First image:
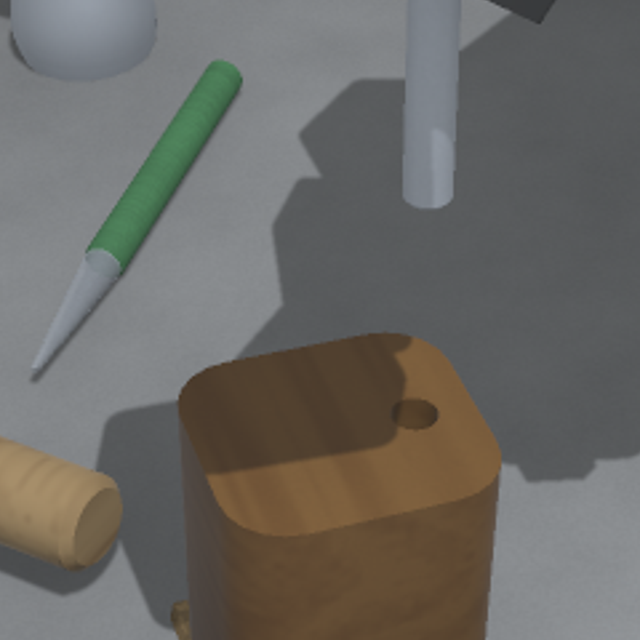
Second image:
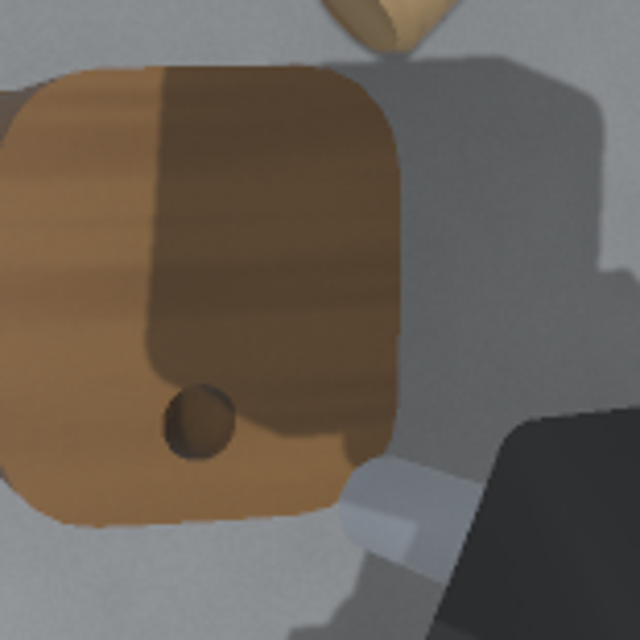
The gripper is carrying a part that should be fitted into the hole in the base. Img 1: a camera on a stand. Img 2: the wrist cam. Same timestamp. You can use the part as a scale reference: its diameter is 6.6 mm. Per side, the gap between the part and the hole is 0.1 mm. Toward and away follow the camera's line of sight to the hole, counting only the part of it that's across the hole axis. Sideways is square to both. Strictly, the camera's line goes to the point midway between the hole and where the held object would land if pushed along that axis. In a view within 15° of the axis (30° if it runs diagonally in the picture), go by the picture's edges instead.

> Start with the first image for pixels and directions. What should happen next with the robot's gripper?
Tilt the part's back end 3° toward the camera, pivoting on its leading end. Move the part 3.0 mm toward the camera. Then push it straight in.
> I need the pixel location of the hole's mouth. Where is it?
(414, 414)
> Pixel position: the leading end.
(427, 199)
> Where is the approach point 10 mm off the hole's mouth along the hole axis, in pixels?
(417, 359)
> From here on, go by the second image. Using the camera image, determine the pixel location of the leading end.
(376, 501)
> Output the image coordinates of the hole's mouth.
(199, 422)
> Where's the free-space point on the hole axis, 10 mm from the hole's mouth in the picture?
(234, 437)
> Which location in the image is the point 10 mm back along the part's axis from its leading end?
(443, 527)
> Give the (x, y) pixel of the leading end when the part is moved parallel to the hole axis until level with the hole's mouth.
(227, 437)
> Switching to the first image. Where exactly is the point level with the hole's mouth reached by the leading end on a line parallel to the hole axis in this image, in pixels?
(417, 400)
